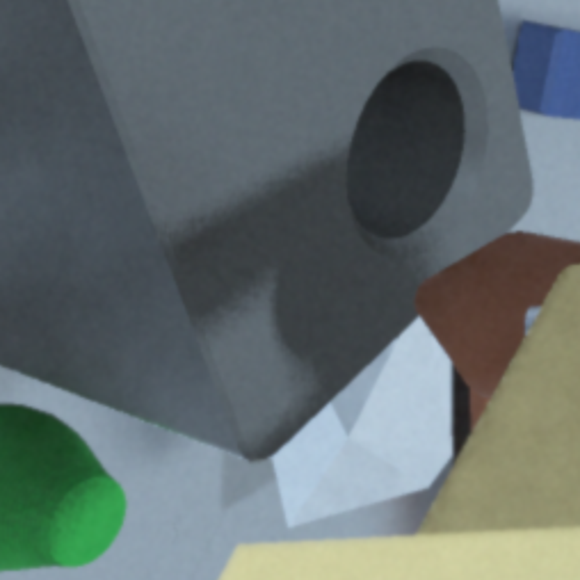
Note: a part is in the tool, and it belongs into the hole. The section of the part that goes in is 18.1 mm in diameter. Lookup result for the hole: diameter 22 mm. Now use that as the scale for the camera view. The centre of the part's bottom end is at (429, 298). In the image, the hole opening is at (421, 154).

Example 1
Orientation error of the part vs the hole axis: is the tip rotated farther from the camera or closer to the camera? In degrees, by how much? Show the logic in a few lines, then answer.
If it were straight, the part would be seen about 55° from end-on
It's seen about 51° from end-on
Its back end leans 55 - 51 = 4° closer to the camera, so its tip points farther from the camera
Final answer: Farther, 4 degrees
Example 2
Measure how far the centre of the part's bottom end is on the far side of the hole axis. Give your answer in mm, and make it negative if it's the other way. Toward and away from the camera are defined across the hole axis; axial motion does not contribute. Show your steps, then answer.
Tip at (429, 298), hole at (421, 154)
Gap along the axis ≈ 16.0 mm
Pushed straight in, it lands at (313, 260)
Its miss has a component of 69.7 px closer to the camera
Scale that way ≈ 5.48 px/mm
Offset = 69.7 / 5.48 = 12.7 mm
Final answer: -12.7
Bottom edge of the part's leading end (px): (424, 318)
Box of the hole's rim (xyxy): [358, 64, 477, 242]
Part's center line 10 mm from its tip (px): (503, 313)
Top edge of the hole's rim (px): (448, 67)
